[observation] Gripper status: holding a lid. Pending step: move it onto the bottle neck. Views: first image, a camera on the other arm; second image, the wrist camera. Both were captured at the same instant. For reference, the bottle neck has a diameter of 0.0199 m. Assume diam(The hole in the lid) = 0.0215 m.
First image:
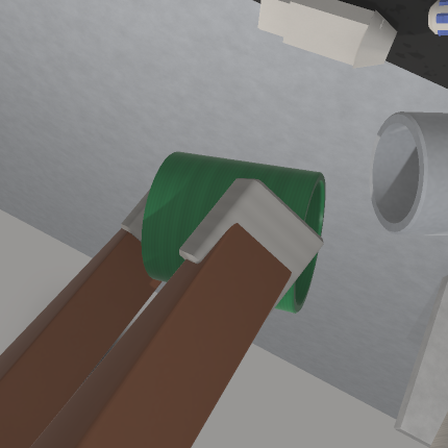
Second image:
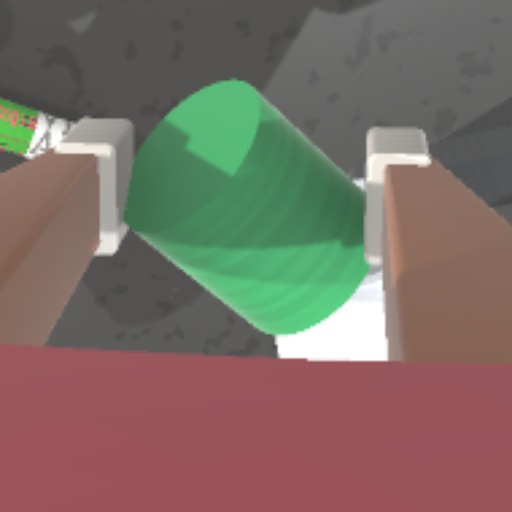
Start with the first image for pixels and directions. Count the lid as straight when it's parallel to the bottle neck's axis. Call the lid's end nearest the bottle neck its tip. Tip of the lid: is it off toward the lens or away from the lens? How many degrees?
Toward the lens, 27°
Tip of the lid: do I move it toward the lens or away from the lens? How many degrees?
Away from the lens, 27°
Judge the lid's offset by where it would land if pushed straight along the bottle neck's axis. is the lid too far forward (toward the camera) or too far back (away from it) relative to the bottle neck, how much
too far back, 4.6 mm
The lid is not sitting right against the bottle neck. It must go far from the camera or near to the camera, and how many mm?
Near to the camera, by 4.6 mm.
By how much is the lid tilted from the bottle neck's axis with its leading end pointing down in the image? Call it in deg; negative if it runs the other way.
9
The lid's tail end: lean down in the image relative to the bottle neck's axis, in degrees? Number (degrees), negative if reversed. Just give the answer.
-9
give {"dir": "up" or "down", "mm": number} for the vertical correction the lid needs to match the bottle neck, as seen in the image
{"dir": "up", "mm": 11.8}
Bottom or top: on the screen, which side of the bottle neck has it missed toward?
bottom
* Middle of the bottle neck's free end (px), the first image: (393, 173)
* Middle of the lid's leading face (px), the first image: (310, 243)
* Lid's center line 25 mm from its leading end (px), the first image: (173, 216)
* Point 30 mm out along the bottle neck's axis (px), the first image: (210, 169)
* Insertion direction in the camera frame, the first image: [1.00, 0.02, 0.05]
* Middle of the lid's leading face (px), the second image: (312, 261)
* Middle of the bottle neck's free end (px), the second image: (356, 231)
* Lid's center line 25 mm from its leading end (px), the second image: (192, 158)
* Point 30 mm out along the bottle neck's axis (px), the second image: (318, 112)
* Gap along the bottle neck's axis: 12.0 mm
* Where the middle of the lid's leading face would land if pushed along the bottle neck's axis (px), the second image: (328, 303)
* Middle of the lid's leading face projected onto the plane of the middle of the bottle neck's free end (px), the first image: (380, 244)
